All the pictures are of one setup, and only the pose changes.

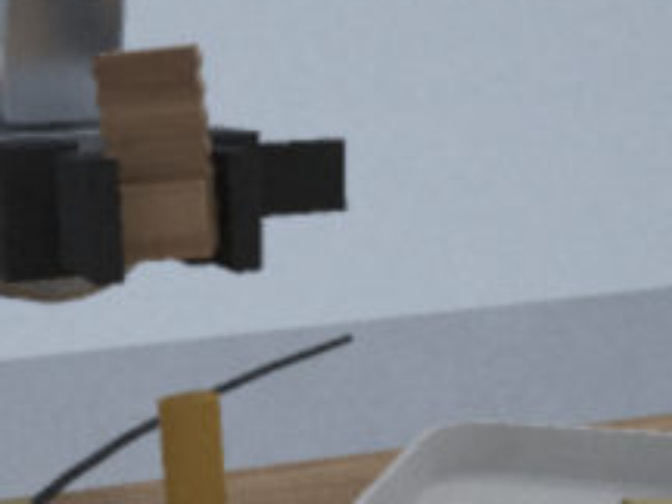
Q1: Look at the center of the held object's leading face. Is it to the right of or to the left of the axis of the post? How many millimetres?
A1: left, 1 mm
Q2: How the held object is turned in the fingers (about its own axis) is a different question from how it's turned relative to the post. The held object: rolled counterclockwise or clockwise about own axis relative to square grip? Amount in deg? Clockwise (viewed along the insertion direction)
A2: clockwise, 26.5°
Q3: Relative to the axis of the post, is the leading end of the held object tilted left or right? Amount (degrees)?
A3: right, 2.3°
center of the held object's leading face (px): (169, 251)
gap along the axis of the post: 29 mm

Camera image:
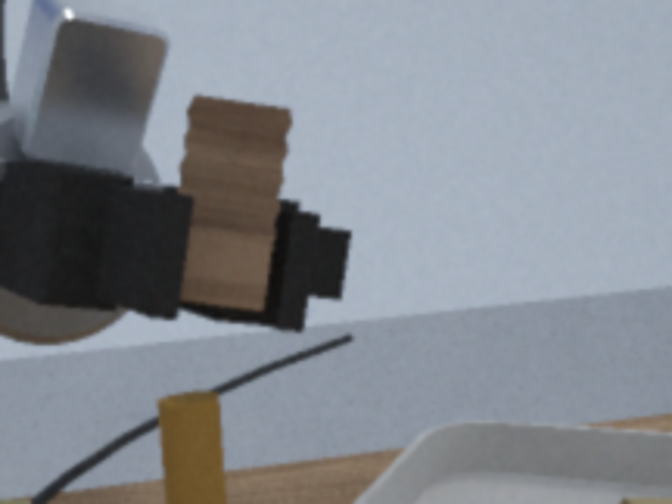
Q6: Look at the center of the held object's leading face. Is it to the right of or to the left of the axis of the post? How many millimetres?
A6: right, 6 mm
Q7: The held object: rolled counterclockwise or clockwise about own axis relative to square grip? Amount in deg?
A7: clockwise, 21.3°
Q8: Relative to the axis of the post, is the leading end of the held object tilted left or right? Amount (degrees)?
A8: left, 12.0°
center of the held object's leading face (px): (212, 302)
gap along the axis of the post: 19 mm

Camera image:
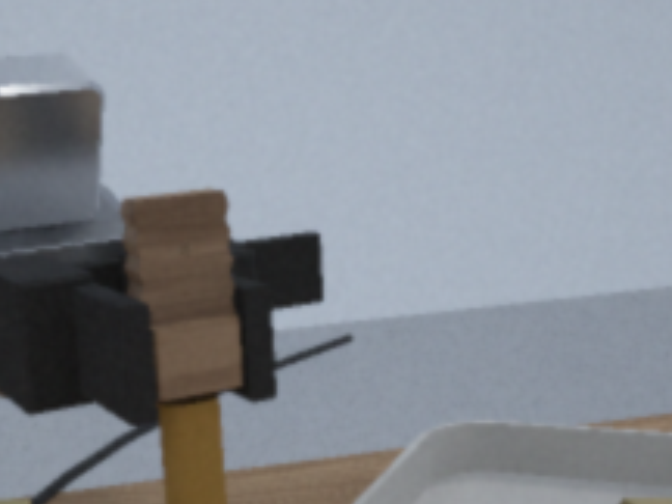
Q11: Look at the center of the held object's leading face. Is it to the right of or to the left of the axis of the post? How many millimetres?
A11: 0 mm
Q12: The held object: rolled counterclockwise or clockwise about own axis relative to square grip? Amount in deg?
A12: 0.0°
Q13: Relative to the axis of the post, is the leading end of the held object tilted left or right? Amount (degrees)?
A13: left, 0.1°
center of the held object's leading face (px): (187, 386)
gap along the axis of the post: 2 mm

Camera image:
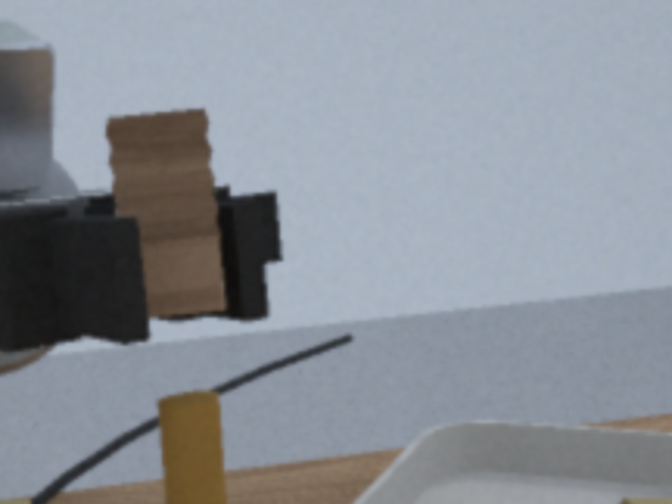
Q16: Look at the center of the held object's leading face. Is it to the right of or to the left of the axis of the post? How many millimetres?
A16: left, 1 mm
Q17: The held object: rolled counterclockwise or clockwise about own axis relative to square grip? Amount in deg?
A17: clockwise, 25.2°
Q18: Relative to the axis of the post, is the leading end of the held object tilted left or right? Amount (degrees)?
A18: right, 1.8°
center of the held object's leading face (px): (176, 312)
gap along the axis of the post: 17 mm

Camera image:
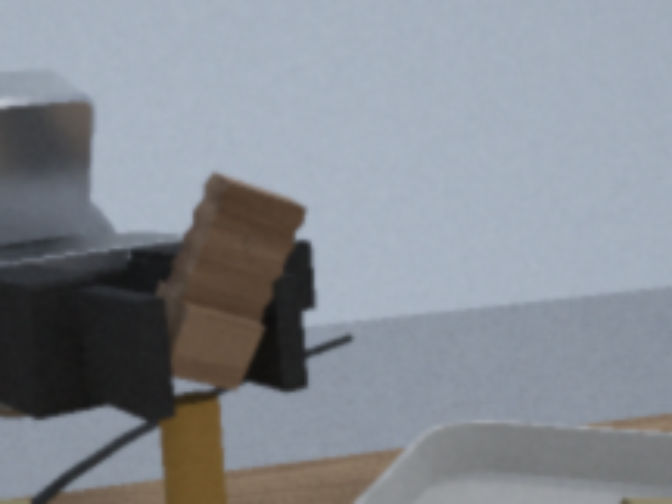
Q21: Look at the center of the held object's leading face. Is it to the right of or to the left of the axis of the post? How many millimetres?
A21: 0 mm
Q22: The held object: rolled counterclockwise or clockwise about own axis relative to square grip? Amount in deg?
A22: clockwise, 2.9°
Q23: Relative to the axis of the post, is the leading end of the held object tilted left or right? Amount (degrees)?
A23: left, 26.0°
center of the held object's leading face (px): (185, 368)
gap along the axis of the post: 6 mm

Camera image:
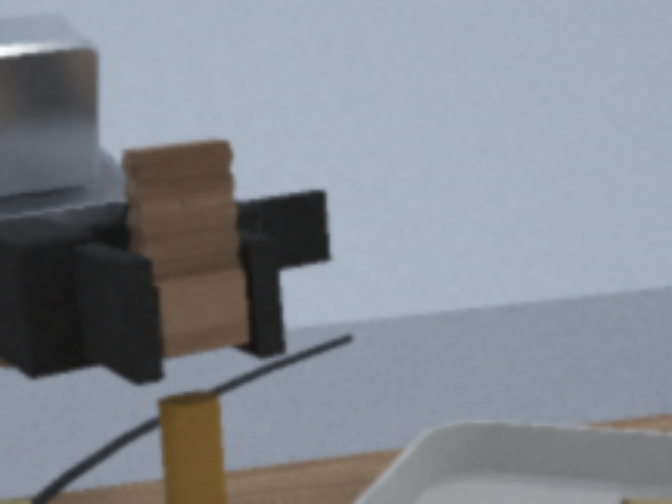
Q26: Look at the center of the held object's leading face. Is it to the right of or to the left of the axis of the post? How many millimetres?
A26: right, 2 mm
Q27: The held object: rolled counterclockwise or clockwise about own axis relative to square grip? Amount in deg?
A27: 0.0°
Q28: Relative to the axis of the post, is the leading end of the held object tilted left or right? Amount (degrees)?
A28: right, 0.7°
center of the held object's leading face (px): (193, 343)
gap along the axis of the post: 12 mm

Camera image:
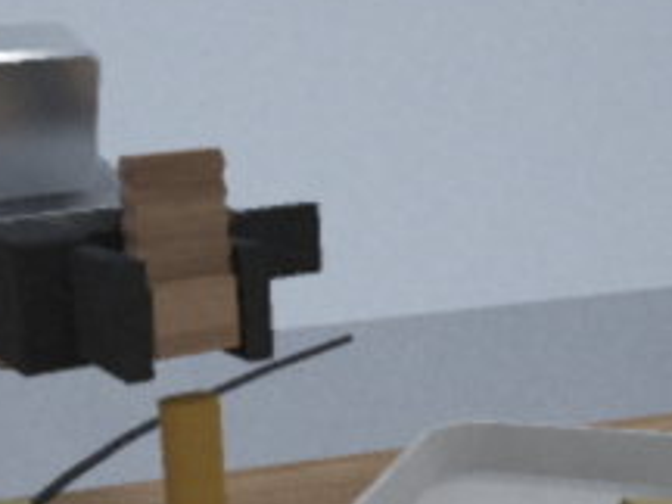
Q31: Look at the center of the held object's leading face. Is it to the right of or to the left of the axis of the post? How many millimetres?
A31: 0 mm
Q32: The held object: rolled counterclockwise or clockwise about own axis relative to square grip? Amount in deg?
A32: 0.0°
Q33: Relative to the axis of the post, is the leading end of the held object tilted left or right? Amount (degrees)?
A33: 0.0°
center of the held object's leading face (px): (184, 347)
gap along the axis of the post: 10 mm

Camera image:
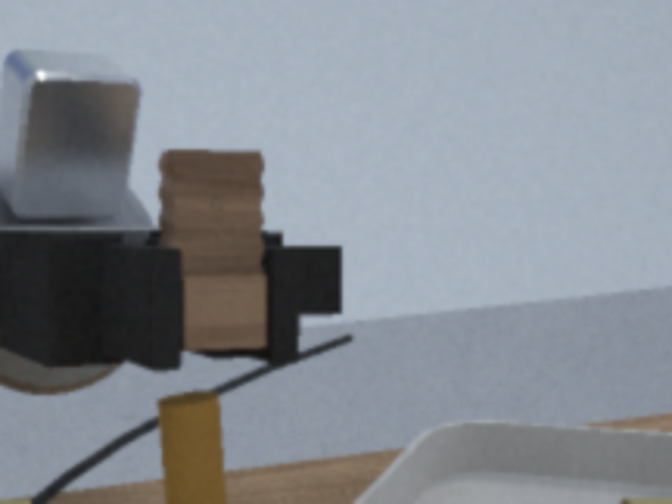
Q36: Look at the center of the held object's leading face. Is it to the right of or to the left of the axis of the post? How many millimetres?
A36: right, 5 mm
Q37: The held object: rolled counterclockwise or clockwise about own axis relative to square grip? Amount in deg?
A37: 0.0°
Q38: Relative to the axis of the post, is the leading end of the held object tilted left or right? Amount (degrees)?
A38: left, 4.3°
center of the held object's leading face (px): (210, 345)
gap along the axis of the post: 10 mm
